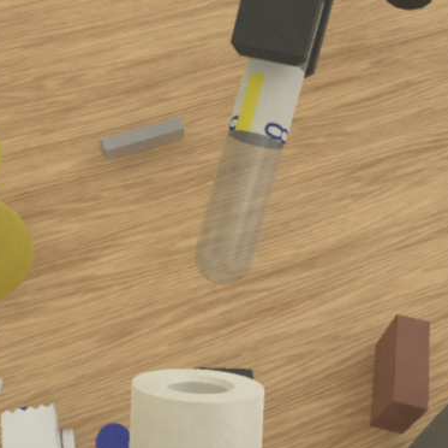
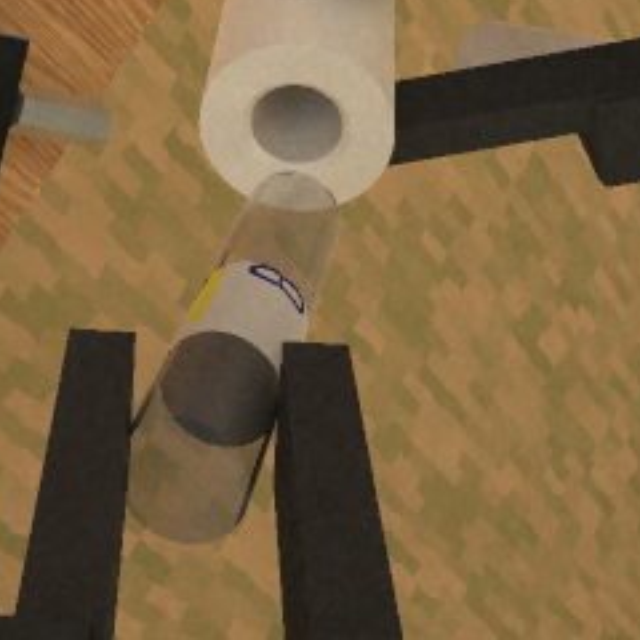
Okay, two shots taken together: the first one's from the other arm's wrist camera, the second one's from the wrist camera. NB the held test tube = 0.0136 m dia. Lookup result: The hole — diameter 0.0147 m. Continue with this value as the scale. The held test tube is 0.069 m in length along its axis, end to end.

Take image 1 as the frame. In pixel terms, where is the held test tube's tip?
(215, 283)
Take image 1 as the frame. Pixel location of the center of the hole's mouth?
(197, 384)
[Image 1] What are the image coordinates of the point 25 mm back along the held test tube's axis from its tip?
(244, 178)
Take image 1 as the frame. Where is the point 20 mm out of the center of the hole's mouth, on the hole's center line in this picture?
(201, 299)
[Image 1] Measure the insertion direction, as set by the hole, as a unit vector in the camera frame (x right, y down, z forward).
[-0.04, 1.00, 0.03]
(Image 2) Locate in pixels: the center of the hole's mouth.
(296, 129)
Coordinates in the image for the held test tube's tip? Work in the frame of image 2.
(299, 202)
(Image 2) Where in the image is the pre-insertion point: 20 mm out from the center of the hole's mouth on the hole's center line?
(287, 204)
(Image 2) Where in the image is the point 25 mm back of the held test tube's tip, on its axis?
(266, 280)
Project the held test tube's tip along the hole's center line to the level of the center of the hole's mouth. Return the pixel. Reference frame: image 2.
(308, 111)
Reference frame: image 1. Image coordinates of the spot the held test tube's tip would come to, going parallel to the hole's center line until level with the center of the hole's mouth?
(211, 387)
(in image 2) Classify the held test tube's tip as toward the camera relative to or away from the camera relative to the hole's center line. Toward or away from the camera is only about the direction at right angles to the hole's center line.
toward
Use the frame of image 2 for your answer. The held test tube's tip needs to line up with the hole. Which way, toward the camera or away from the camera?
away
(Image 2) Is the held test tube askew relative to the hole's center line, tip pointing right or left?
right
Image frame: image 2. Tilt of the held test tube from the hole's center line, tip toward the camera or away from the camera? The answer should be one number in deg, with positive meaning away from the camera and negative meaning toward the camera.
12
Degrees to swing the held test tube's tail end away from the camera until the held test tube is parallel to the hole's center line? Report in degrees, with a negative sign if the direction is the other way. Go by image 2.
12
